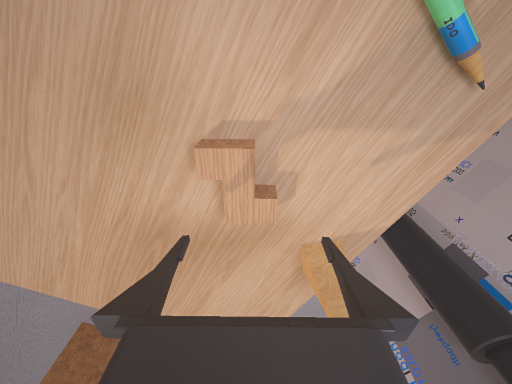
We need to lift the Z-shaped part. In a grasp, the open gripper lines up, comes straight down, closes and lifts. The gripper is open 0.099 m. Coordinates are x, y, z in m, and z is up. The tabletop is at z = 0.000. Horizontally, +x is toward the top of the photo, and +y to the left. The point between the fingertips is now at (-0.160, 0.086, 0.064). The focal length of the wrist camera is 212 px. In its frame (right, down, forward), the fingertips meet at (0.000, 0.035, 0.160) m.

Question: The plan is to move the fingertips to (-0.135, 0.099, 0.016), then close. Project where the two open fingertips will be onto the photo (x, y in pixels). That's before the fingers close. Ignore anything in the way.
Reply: (186, 179) and (297, 180)

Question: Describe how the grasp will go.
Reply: It's held firmly, and lifts cleanly.

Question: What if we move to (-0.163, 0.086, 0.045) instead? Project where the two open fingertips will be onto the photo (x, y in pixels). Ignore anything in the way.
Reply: (196, 225) and (315, 226)

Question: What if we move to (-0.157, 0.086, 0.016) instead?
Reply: (203, 200) and (308, 201)

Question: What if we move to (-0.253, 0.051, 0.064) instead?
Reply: (241, 310) and (343, 311)

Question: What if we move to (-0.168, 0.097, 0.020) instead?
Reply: (192, 212) and (296, 213)

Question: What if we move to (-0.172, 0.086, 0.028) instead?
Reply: (202, 220) and (309, 221)

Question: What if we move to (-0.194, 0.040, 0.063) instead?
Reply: (252, 268) and (370, 269)

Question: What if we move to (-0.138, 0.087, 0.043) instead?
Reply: (191, 197) and (317, 198)

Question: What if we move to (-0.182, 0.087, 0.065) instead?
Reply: (192, 259) and (316, 260)
